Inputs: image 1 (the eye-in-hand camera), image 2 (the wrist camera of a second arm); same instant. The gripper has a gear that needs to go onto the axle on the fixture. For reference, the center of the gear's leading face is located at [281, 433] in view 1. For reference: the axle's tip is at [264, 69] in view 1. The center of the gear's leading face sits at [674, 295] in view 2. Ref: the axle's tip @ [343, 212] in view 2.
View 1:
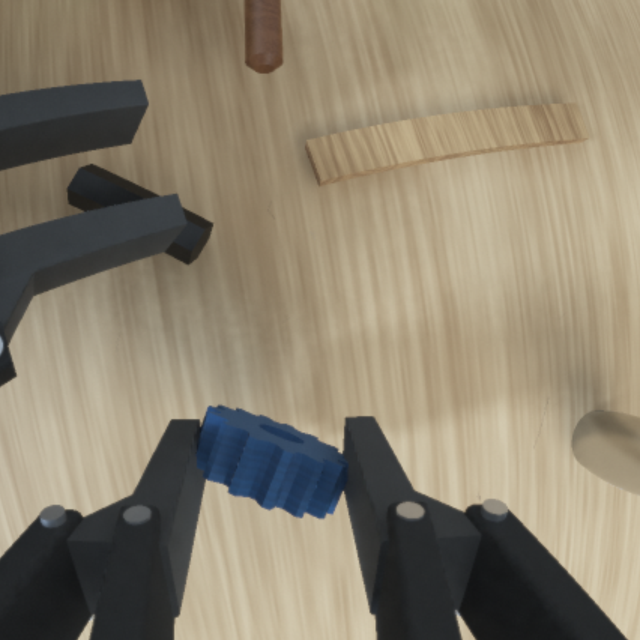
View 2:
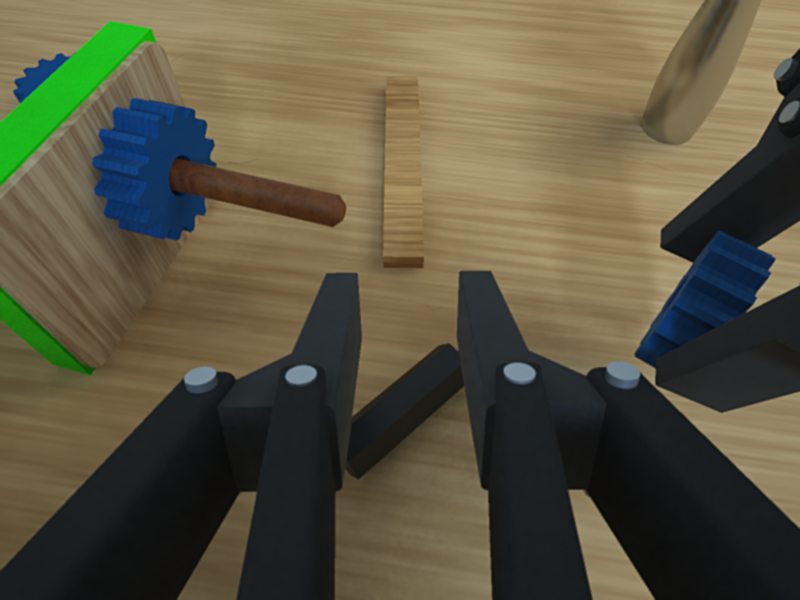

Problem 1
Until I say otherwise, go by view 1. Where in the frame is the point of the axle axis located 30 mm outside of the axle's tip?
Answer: [267, 185]

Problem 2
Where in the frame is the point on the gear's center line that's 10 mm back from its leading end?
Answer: [266, 473]

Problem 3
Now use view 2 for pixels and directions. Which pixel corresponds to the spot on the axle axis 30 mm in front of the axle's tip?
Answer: [455, 238]

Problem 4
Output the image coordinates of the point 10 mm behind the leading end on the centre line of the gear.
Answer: [714, 316]

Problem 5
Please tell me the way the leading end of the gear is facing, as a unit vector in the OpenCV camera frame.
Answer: [-0.79, -0.52, 0.34]

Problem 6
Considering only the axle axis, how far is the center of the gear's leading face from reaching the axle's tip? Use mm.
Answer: 85.6 mm

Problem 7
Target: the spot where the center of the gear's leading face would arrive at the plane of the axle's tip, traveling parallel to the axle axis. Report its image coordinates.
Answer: [347, 220]

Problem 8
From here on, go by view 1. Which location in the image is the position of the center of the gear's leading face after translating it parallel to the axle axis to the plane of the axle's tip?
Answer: [274, 79]

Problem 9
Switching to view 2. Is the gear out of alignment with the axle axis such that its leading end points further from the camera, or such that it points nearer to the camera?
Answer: Further

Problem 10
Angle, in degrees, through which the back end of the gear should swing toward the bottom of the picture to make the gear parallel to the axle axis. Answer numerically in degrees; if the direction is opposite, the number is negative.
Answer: -16

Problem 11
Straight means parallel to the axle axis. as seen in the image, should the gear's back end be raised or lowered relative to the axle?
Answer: it should be raised.

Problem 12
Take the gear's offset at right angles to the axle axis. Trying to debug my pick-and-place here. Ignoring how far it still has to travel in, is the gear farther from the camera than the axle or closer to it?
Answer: Farther
